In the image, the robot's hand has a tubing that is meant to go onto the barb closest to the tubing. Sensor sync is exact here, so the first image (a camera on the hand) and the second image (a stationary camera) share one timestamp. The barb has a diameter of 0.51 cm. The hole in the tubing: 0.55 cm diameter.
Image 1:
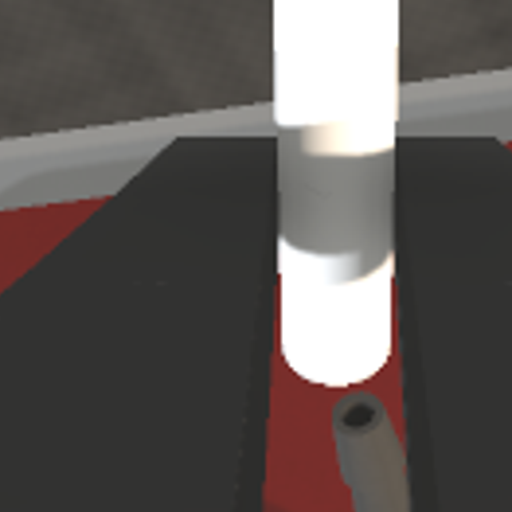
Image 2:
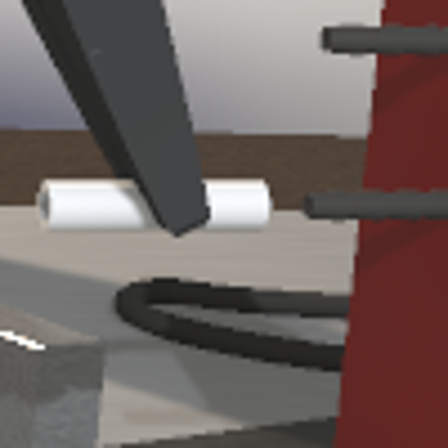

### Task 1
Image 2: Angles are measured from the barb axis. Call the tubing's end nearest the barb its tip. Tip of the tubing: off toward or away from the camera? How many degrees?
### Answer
Toward, 11°
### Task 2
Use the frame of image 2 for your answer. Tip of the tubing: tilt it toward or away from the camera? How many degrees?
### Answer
Away, 11°
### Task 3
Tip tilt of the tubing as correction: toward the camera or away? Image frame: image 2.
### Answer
As correction, the tip should be tilted 11° away from the camera.
